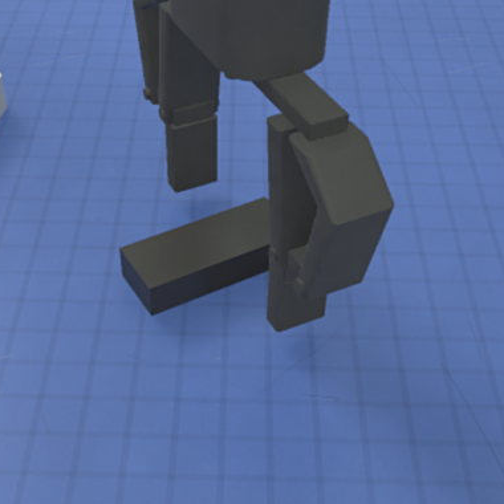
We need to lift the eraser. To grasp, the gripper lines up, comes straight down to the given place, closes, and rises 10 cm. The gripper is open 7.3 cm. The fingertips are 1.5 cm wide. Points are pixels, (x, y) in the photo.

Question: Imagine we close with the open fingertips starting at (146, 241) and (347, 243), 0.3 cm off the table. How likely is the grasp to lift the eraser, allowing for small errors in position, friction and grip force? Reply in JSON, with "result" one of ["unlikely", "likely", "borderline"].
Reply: {"result": "borderline"}
